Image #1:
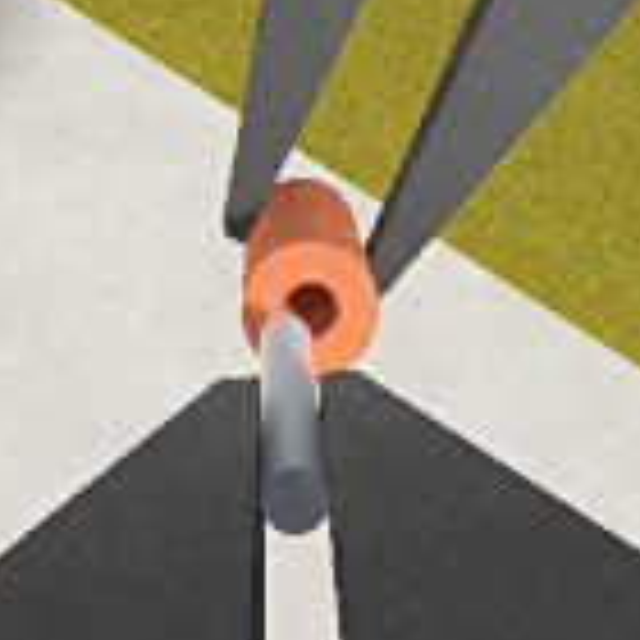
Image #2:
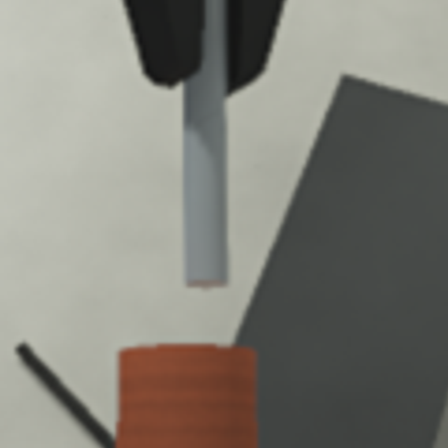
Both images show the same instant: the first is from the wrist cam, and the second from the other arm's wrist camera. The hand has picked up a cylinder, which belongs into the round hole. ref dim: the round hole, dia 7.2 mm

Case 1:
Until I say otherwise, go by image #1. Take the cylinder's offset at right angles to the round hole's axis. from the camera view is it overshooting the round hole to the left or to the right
to the left
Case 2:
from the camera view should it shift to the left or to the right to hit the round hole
to the right
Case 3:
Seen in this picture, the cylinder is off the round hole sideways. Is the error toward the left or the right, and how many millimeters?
Toward the left, 3 mm
